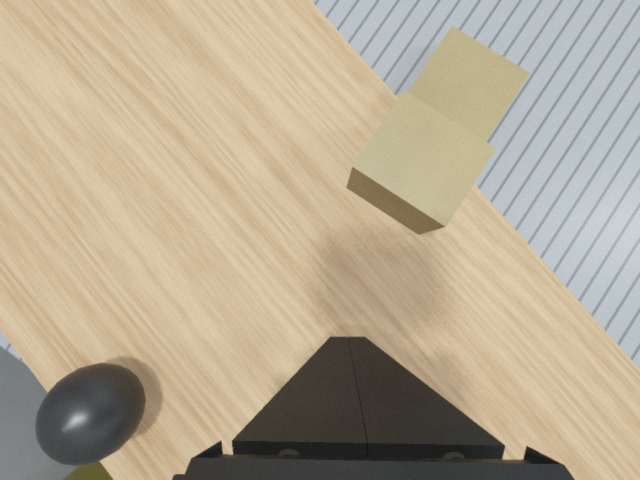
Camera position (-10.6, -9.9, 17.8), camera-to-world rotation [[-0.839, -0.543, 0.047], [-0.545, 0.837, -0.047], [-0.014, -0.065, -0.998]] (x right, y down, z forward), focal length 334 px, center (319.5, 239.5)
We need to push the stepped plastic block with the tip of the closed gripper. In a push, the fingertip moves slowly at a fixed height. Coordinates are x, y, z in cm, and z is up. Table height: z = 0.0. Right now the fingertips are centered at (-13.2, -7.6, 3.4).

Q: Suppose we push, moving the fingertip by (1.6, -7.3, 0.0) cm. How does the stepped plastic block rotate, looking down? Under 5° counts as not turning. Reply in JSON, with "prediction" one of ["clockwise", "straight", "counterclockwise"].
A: {"prediction": "straight"}
